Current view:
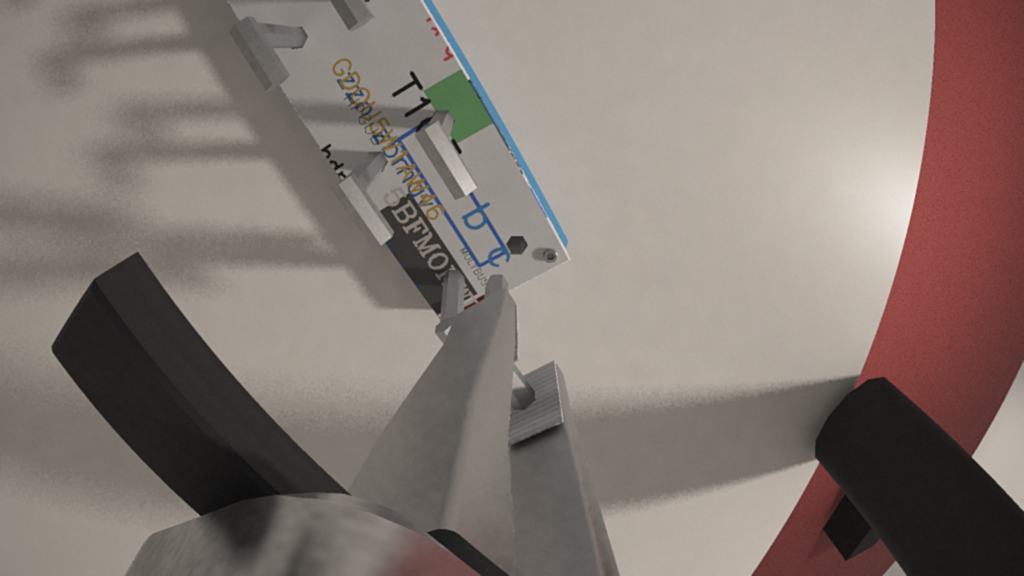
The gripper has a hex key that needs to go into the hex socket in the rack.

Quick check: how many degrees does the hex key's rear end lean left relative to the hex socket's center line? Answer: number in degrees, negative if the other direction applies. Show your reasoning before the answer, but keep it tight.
Tip at (497, 283)
10 mm back along its center line: (496, 296)
If it were straight, that would be at (499, 298)
The difference has a component of 2.4 px left
At about 3.33 px/mm, that's 2.4 / 3.33 = 0.7 mm
Its rear end leans asin(0.7 / 10) = 4° that way, so its tip points right
Answer: 4

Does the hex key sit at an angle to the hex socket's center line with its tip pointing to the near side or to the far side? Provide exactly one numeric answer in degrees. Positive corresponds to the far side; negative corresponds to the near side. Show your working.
Tip at (497, 283)
10 mm back along its center line: (496, 296)
If it were straight, that would be at (499, 298)
The difference has a component of 2.0 px to the near side
At about 2.92 px/mm, that's 2.0 / 2.92 = 0.7 mm
Its rear end leans asin(0.7 / 10) = 4° that way, so its tip points to the far side
Answer: 4

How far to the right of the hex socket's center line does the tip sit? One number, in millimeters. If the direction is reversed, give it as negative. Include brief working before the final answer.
Tip at (497, 283), hex socket at (516, 245)
Gap along the axis ≈ 13.6 mm
Pushed straight in, it lands at (495, 265)
Its miss has a component of 24.9 px left
Scale that way ≈ 2.92 px/mm
Offset = 24.9 / 2.92 = 8.5 mm
Answer: -8.5

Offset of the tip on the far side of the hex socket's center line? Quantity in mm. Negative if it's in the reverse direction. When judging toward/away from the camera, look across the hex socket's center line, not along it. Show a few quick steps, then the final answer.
Tip at (497, 283), hex socket at (516, 245)
Gap along the axis ≈ 13.6 mm
Pushed straight in, it lands at (495, 265)
Its miss has a component of 15.9 px to the far side
Scale that way ≈ 2.67 px/mm
Offset = 15.9 / 2.67 = 6.0 mm
Answer: 6.0
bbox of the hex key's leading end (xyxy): [488, 275, 506, 290]
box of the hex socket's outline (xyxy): [505, 235, 527, 254]
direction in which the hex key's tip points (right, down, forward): [0.00, -0.42, 0.91]
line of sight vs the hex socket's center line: 23 deg
